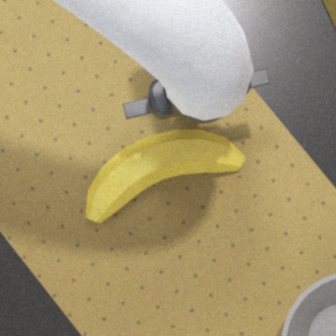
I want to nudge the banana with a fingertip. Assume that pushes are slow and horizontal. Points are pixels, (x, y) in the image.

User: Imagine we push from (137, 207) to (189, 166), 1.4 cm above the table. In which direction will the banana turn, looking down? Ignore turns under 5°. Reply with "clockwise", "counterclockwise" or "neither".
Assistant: counterclockwise
